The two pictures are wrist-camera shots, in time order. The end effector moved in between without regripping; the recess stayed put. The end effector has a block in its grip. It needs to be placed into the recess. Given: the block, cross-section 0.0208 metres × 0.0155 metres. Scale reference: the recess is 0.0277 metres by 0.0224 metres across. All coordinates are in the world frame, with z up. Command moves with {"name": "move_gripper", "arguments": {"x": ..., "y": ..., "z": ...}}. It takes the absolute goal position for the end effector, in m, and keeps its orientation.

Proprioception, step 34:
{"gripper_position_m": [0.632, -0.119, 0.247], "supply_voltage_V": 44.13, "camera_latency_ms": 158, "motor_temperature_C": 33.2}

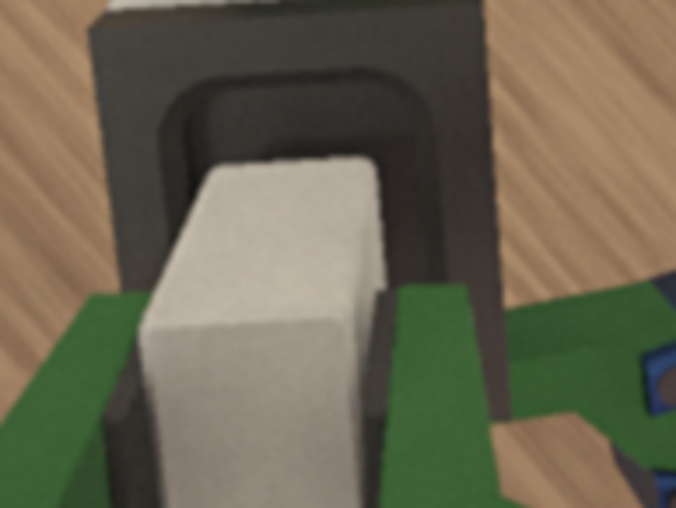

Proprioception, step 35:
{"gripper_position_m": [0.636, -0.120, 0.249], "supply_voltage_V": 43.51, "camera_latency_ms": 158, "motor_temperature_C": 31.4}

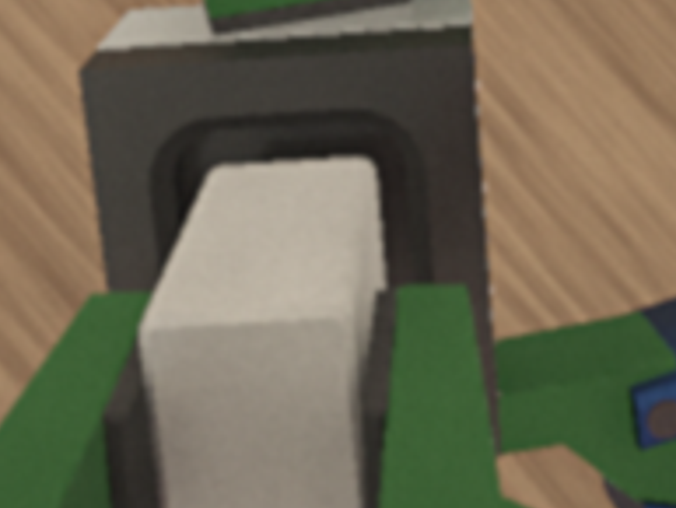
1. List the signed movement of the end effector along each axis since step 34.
[0.004, -0.001, 0.002]
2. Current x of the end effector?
0.636
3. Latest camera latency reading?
158 ms
